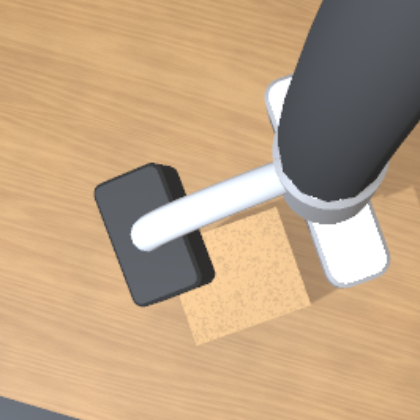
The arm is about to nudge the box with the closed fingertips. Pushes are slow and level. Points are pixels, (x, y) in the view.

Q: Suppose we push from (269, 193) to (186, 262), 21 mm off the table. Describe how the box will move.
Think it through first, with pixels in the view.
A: In the view, it goes mostly left.
The center of mass is at (240, 277).
The push's line passes above the center of mass.
Pushing left, above the center of mass, turns it counterclockwise.
Answer: It slides, and turns counterclockwise by about 15° (seen from above).
